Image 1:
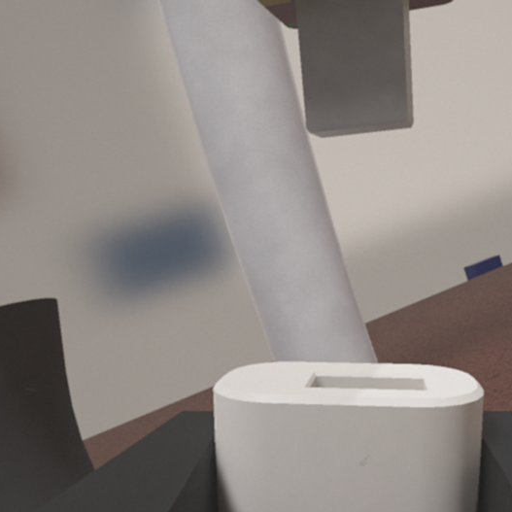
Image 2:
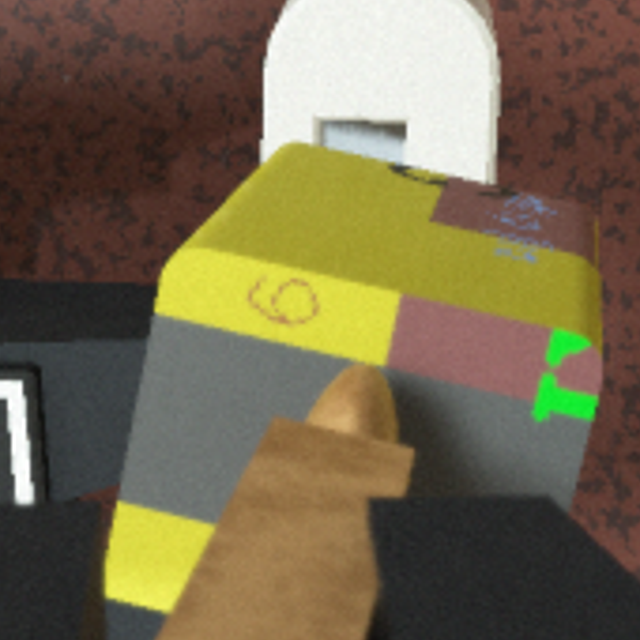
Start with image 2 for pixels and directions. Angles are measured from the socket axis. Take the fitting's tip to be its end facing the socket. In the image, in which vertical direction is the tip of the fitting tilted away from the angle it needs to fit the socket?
Down
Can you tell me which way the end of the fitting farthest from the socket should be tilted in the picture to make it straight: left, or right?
Right
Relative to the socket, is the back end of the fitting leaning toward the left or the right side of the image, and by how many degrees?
Toward the left side, 3.9 degrees
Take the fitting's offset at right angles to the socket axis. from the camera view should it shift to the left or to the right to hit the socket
to the left
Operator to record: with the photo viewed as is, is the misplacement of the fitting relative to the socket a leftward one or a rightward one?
Rightward
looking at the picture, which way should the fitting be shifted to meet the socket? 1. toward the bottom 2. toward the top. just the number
1
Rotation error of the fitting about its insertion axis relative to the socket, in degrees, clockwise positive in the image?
+9.7
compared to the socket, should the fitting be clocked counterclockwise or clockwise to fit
counterclockwise
